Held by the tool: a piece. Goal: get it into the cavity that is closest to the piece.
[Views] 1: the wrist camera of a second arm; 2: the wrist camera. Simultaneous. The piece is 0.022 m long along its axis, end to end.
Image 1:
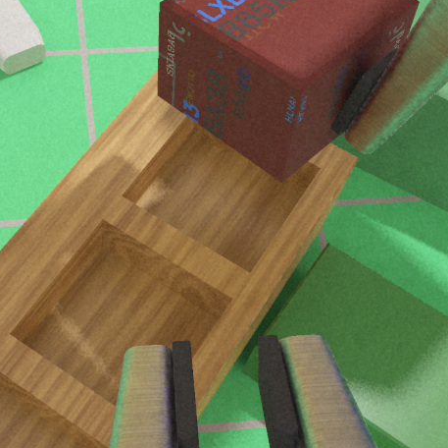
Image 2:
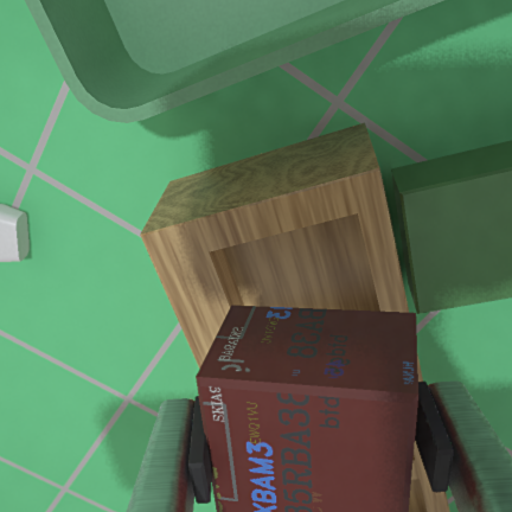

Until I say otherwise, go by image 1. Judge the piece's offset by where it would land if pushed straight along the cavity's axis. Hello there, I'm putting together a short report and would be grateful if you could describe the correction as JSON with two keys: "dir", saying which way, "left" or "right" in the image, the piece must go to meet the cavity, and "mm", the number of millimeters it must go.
{"dir": "left", "mm": 4.2}
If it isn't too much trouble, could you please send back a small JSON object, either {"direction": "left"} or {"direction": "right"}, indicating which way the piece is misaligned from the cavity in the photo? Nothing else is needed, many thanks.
{"direction": "right"}
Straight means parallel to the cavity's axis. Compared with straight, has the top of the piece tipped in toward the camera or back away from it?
It has tipped 6 degrees back away from the camera.
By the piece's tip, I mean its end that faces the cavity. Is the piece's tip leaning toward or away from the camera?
It's leaning toward the camera.
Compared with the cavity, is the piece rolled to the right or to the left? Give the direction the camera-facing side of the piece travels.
left
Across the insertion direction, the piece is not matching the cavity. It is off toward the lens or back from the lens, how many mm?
Toward the lens, 0.7 mm.
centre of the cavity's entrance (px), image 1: (222, 181)
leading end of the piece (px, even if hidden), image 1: (270, 99)
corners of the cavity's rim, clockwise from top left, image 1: (198, 101), (320, 168), (250, 272), (121, 195)
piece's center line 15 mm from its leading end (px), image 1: (282, 33)
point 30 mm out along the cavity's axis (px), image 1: (248, 92)
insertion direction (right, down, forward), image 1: [-0.03, 0.48, 0.88]
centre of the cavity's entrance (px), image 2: (300, 297)
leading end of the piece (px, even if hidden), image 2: (321, 379)
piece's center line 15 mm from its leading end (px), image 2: (310, 437)
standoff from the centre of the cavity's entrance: 30.7 mm
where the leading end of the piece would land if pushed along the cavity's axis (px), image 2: (318, 291)
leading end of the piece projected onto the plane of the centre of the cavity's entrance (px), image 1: (240, 189)
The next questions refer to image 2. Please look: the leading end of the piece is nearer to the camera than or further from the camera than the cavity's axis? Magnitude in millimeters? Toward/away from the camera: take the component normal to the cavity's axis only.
1.5 mm nearer
